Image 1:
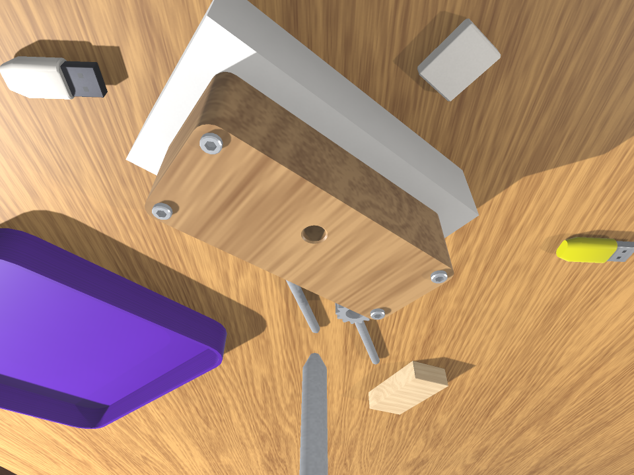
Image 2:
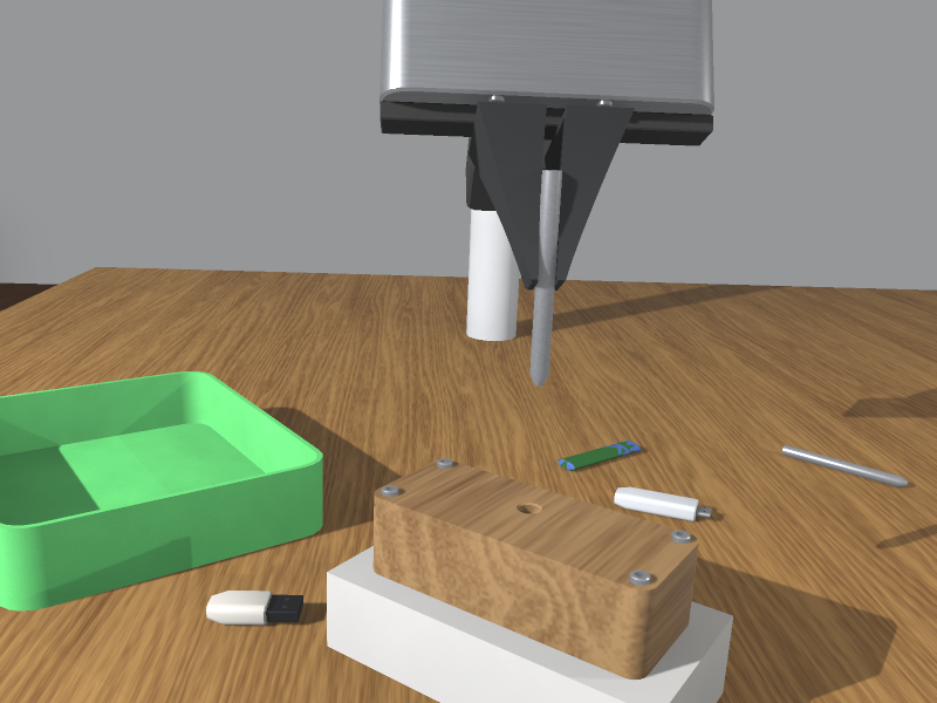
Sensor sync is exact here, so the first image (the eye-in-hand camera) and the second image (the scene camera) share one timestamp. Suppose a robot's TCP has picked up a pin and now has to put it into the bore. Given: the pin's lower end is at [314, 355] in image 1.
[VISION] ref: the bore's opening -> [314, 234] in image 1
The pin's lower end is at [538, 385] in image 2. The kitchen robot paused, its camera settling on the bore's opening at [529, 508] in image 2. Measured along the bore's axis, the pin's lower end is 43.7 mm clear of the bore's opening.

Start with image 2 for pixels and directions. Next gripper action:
It's lined up and straight, so push it straight in.
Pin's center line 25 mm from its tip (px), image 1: [313, 459]
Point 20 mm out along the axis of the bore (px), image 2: [532, 453]
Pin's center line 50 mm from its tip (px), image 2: [548, 232]
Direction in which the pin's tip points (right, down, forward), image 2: [-0.04, 0.96, 0.26]
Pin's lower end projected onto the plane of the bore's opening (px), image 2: [530, 507]
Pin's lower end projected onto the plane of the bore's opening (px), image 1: [315, 234]
